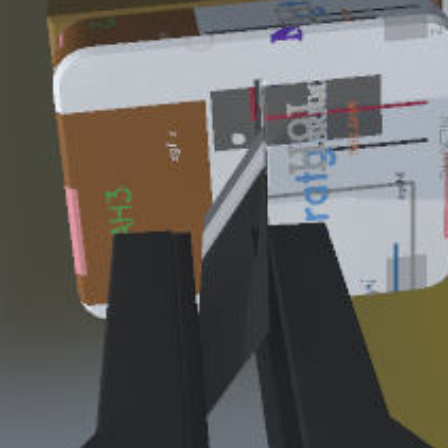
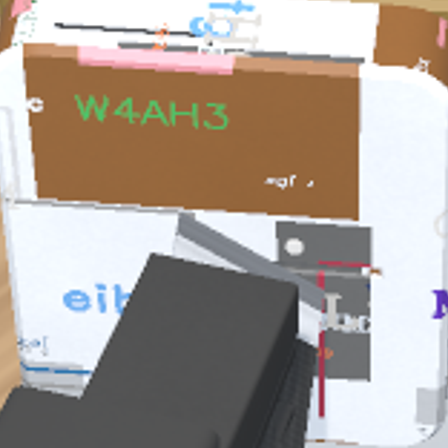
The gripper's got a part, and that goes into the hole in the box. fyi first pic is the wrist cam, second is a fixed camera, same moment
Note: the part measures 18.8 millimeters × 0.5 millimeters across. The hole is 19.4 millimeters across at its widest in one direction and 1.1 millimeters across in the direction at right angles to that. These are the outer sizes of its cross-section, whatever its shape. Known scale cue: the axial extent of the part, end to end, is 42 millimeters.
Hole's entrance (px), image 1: (261, 135)
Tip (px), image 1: (234, 172)
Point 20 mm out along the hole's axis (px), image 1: (286, 216)
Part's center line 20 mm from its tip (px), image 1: (232, 259)
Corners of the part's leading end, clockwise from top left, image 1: (262, 127), (265, 129), (208, 216), (205, 214)
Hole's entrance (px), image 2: (295, 267)
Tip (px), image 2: (252, 252)
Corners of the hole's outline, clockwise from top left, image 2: (209, 258), (380, 270), (380, 277), (209, 265)
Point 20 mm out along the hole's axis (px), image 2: (276, 402)
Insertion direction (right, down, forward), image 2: [0.07, -0.73, 0.68]
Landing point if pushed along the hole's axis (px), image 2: (255, 235)
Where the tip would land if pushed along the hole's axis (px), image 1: (232, 162)

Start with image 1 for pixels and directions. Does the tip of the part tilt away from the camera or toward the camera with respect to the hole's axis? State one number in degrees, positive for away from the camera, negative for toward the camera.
3

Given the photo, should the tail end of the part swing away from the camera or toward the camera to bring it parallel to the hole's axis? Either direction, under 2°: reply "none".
Away

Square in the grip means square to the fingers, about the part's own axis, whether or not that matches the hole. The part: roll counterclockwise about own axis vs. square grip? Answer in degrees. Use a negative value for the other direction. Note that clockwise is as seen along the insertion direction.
-30

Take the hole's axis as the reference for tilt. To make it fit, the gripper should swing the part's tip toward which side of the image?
Left

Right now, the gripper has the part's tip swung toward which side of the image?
Right

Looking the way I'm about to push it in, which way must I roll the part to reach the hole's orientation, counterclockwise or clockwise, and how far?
Counterclockwise, 32°.

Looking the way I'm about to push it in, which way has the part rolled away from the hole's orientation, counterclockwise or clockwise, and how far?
Clockwise, 32°.

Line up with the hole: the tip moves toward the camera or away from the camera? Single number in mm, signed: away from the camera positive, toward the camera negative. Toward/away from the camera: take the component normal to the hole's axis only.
-3.5

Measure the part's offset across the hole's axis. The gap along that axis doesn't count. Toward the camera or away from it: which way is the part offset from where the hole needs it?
Away

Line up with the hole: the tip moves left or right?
Right

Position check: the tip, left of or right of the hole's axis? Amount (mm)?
5.5 mm left
